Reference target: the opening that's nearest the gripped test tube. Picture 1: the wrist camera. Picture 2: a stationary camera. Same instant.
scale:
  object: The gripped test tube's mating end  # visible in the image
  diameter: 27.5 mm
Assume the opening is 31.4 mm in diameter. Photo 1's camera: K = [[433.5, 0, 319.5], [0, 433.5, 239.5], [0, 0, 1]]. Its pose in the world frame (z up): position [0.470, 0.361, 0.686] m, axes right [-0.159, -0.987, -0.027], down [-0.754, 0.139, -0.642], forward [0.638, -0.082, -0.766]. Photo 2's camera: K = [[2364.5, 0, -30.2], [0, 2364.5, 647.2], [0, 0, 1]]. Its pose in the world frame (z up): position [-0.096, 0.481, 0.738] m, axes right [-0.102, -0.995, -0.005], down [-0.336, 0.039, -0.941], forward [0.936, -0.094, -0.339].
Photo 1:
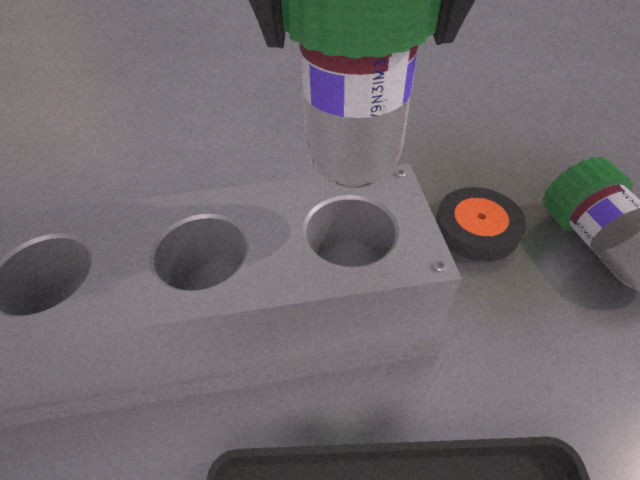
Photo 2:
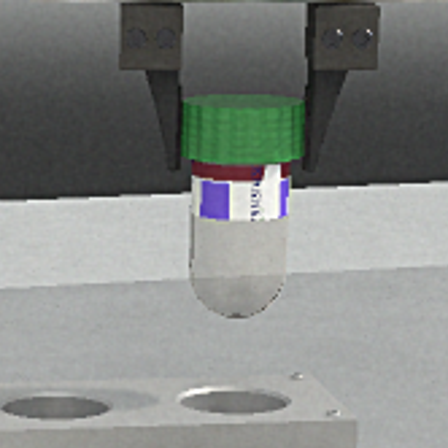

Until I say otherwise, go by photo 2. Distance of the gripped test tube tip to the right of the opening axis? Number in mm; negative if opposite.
0.0
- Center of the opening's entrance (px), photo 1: (350, 228)
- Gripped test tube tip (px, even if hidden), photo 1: (352, 175)
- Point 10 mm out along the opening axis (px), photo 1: (351, 208)
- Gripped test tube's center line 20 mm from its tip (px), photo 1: (355, 119)
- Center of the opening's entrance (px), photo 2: (233, 399)
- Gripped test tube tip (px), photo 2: (236, 316)
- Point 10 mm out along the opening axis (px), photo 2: (234, 366)
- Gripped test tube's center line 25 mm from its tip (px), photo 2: (238, 230)
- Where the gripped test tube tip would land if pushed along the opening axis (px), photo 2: (233, 399)
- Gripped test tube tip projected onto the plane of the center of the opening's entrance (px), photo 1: (350, 228)
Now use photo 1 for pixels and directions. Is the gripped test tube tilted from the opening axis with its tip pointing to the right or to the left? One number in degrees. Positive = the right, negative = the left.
0
